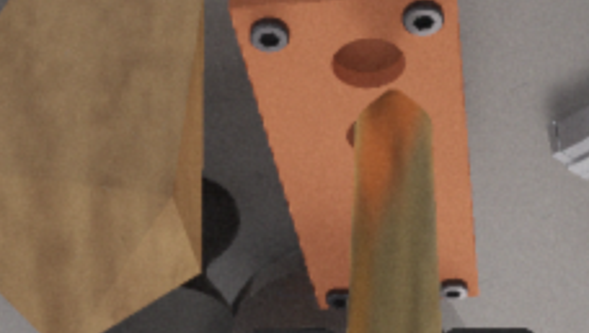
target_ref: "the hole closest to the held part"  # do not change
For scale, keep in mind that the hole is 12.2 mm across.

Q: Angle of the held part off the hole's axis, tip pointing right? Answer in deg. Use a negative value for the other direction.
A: 3
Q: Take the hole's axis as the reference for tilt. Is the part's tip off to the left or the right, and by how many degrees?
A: The right, 3°
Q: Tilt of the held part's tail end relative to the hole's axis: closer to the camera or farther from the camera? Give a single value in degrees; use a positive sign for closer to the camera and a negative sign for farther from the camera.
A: 8
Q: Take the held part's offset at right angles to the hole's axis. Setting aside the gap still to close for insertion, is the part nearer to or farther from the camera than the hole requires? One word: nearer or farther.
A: farther
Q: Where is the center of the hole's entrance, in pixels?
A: [368, 63]
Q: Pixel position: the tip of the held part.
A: [393, 97]
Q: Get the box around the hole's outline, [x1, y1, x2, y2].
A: [331, 38, 405, 88]
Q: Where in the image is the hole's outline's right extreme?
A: [405, 61]
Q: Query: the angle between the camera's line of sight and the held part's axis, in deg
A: 41 deg
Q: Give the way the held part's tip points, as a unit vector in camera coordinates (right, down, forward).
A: [0.07, -0.62, 0.78]
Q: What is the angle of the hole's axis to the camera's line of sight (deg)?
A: 47 deg
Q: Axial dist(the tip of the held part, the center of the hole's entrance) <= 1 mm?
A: No
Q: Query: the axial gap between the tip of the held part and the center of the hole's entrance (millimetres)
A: 5.1 mm
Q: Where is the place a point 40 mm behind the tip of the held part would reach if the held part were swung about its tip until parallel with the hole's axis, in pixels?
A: [410, 323]
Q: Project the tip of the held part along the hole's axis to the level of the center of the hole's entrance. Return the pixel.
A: [391, 73]
